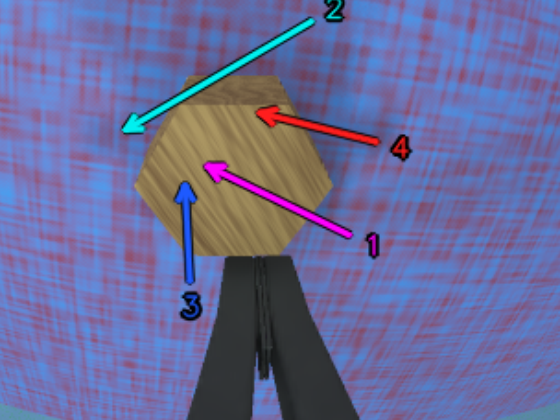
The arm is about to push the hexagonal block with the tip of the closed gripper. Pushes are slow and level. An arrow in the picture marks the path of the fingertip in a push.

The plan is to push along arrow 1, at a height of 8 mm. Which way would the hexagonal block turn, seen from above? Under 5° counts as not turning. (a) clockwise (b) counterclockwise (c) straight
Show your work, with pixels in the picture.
The push goes from [349, 235] to [207, 166].
In the picture, it goes mostly left.
The center of mass is at [233, 164]. Projected to the push's height, it's at [233, 157].
The push's line passes below the center of mass.
Pushing left, below the center of mass, turns it clockwise.
Answer: a
